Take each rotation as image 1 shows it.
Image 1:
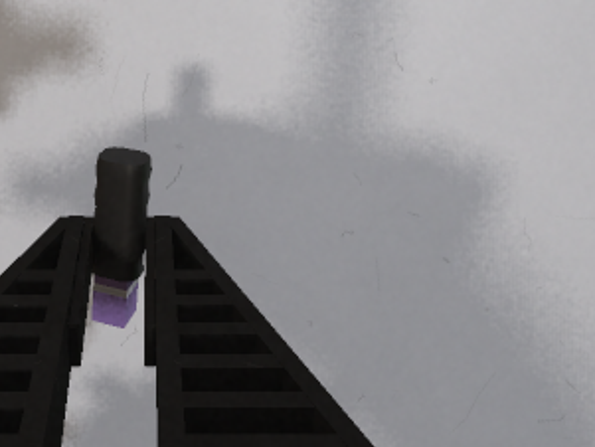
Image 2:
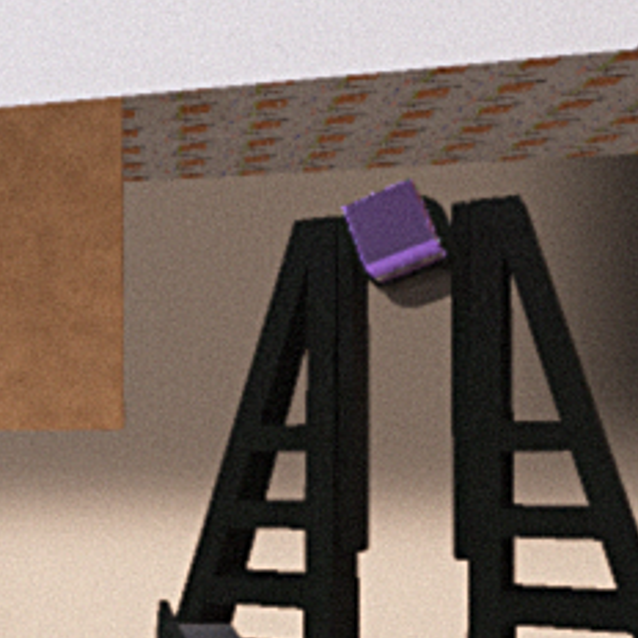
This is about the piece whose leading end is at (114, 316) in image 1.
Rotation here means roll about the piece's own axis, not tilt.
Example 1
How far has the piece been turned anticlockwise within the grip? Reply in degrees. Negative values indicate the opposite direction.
-19
